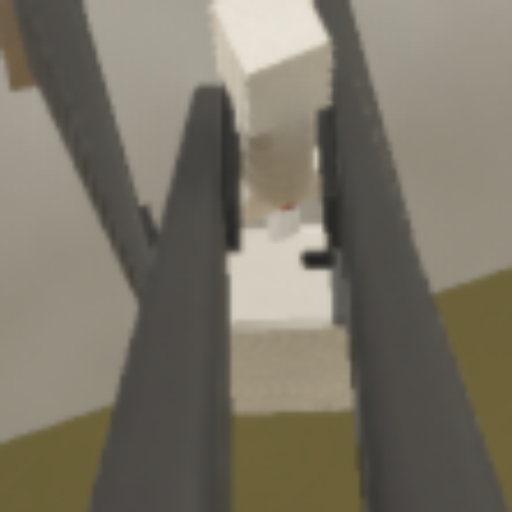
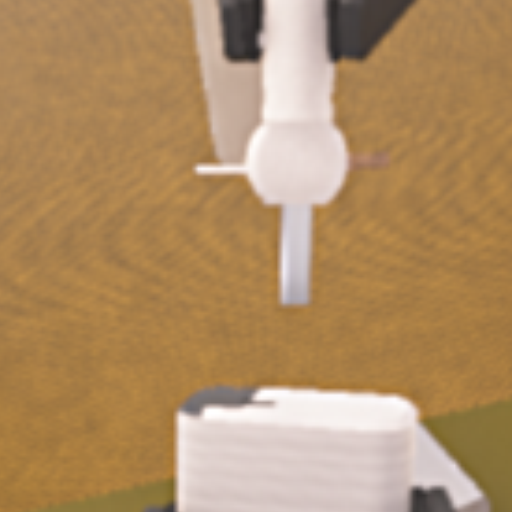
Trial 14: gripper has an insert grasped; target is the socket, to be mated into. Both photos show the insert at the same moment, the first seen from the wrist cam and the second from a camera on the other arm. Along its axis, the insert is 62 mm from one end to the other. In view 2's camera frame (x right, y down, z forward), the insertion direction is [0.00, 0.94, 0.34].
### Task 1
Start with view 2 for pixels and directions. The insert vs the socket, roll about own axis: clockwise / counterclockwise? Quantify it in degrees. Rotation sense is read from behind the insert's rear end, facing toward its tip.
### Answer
Can't tell exactly from this view: somewhere between 11 deg clockwise and 28 deg counterclockwise. I'd look again from closer, or from another side.
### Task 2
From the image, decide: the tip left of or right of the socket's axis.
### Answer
right
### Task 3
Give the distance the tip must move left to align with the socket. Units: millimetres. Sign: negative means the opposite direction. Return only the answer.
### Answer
4.4
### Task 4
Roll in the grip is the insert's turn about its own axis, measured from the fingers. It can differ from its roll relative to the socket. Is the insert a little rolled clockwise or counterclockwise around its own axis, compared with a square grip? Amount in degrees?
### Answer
Hard to tell from this view: probably between 9 deg counterclockwise and 48 deg counterclockwise. A closer look or another angle would help.
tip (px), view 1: (283, 231)
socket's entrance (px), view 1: (318, 259)
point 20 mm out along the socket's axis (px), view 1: (317, 213)
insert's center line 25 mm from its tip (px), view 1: (278, 163)
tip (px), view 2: (294, 303)
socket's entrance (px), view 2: (260, 403)
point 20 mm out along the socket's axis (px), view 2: (261, 254)
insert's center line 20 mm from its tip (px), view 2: (297, 144)
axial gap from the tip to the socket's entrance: 13.8 mm
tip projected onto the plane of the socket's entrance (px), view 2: (292, 405)
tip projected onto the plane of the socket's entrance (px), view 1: (285, 261)
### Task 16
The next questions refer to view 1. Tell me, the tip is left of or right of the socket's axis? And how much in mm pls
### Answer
4.5 mm left
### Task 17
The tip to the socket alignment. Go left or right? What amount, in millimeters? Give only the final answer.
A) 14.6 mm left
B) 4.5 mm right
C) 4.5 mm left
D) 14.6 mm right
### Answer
B
